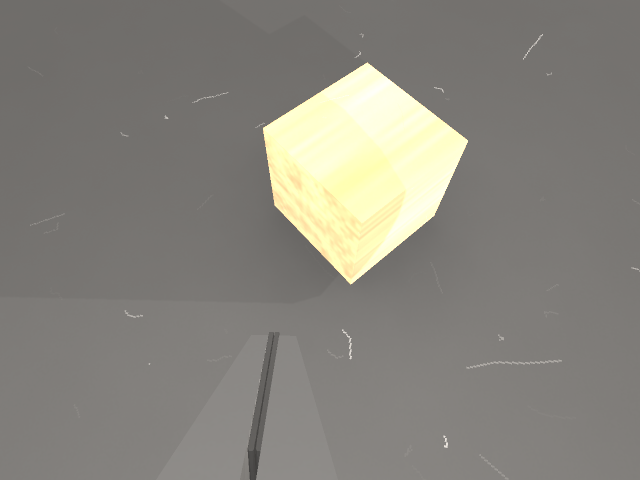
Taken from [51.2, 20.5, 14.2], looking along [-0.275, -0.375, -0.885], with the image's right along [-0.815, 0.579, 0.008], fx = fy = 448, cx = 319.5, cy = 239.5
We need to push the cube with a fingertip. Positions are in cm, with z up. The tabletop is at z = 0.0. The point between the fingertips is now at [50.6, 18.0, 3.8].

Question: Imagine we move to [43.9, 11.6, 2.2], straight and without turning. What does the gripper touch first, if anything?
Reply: The cube
